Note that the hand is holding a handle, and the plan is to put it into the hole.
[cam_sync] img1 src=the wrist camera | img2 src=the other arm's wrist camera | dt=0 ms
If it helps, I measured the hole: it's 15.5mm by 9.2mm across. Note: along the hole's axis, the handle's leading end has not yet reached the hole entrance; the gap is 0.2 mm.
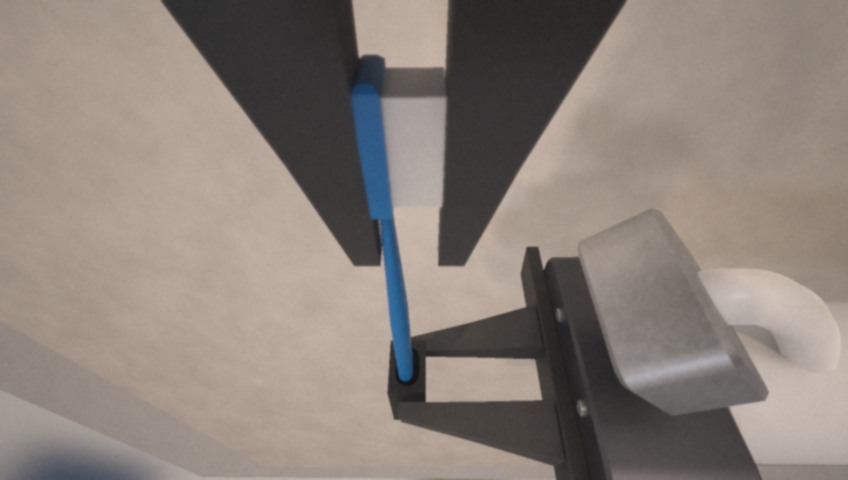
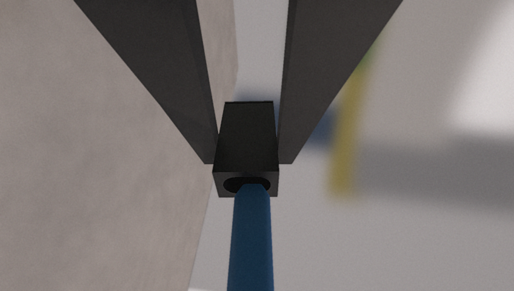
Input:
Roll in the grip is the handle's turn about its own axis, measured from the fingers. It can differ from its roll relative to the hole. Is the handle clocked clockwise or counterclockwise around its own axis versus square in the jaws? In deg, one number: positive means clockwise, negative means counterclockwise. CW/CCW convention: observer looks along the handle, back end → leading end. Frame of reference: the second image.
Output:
0
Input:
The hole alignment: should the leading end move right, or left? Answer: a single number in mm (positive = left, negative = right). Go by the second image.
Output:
1.8
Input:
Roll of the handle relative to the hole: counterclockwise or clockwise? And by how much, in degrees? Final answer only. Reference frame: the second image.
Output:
0 degrees
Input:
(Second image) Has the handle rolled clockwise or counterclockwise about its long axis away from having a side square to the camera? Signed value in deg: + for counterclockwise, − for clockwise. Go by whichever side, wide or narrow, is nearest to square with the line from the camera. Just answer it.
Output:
3
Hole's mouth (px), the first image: [407, 365]
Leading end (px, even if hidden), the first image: [406, 369]
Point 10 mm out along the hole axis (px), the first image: [406, 355]
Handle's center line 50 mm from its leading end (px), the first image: [397, 303]
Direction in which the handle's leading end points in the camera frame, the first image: [0.01, 0.64, 0.77]
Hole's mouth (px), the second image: [246, 185]
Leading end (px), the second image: [252, 186]
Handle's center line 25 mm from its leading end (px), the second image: [250, 272]
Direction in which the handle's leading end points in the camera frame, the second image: [0.00, -0.71, 0.70]
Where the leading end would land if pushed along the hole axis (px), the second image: [252, 185]
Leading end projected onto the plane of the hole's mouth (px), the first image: [406, 370]
